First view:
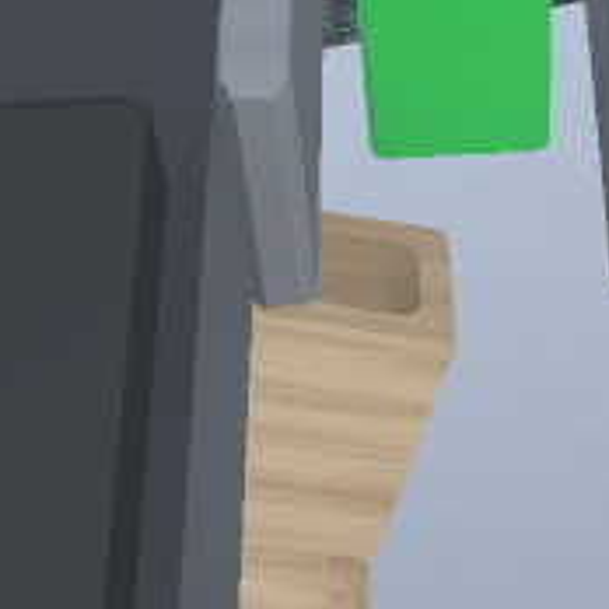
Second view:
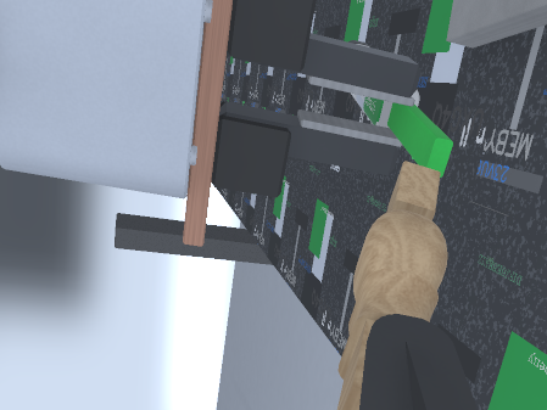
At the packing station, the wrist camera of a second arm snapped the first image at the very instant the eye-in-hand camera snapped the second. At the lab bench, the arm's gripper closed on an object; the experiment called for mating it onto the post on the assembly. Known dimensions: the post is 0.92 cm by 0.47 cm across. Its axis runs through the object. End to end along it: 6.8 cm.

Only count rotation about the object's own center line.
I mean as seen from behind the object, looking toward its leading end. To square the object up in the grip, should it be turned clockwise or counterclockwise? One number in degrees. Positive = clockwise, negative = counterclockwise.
-1
